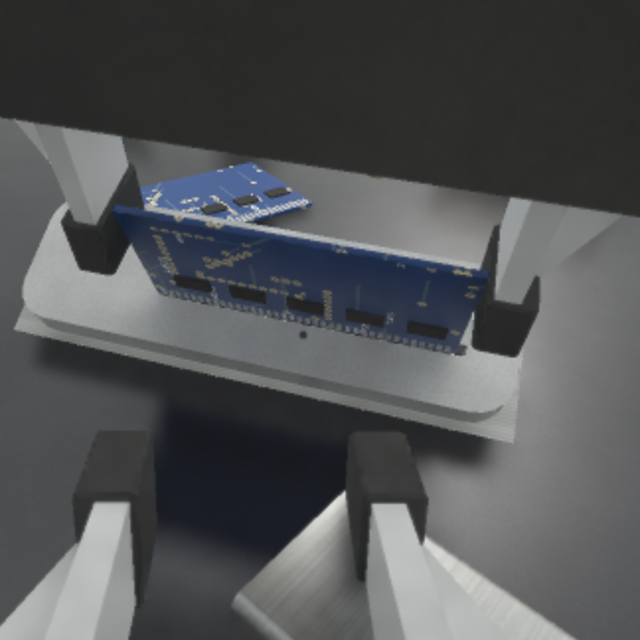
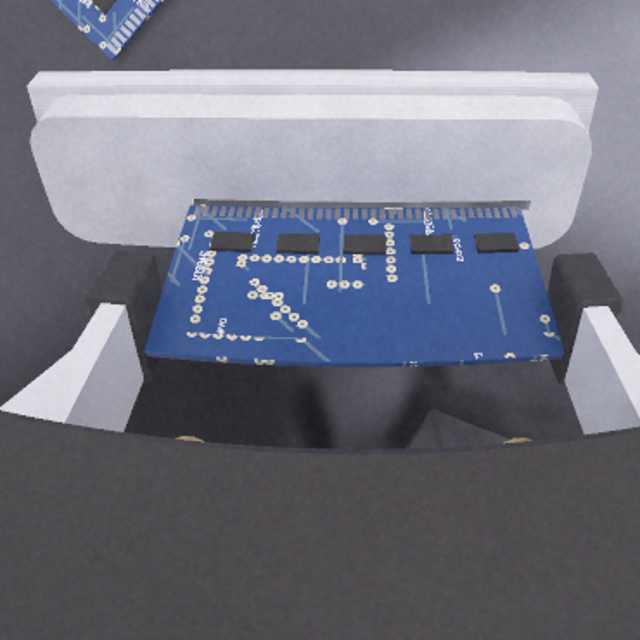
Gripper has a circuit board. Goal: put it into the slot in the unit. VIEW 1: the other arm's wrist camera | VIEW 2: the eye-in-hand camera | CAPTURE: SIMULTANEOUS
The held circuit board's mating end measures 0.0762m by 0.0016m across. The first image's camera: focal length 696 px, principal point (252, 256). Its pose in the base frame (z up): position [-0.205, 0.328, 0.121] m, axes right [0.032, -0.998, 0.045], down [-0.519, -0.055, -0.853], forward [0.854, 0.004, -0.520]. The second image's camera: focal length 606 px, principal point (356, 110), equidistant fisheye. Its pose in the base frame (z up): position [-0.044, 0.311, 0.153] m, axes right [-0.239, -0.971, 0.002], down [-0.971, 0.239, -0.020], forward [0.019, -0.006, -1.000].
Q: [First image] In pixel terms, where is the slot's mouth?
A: (307, 318)

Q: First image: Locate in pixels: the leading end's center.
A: (300, 319)

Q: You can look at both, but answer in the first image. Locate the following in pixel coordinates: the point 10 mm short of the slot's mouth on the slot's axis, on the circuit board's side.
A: (305, 303)

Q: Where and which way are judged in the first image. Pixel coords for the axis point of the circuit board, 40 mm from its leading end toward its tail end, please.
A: (290, 244)

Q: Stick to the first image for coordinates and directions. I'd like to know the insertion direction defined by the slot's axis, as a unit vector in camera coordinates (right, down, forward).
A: [0.11, 0.45, 0.89]

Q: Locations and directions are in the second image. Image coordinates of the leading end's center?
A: (355, 209)

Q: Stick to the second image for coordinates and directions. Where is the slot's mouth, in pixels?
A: (362, 207)

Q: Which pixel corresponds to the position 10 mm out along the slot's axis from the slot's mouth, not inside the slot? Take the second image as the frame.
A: (362, 238)

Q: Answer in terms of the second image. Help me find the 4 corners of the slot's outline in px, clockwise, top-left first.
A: (195, 199), (528, 201), (526, 210), (197, 209)

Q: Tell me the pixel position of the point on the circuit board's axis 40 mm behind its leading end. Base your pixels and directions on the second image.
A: (354, 354)

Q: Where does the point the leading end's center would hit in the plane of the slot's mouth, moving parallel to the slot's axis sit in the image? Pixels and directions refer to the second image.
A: (355, 209)

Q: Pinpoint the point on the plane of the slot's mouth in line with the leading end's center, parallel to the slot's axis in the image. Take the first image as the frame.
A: (300, 319)

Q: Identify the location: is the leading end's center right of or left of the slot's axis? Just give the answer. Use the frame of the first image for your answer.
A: left

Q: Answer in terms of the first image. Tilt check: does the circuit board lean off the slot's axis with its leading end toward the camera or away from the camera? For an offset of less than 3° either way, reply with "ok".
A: ok

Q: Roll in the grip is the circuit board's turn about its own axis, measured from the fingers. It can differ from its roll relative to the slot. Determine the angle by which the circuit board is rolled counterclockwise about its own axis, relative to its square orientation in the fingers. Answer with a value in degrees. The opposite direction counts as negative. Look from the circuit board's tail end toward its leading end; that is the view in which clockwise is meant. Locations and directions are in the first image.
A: 0

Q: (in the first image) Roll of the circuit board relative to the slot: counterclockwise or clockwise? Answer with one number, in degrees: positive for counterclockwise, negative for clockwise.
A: 0
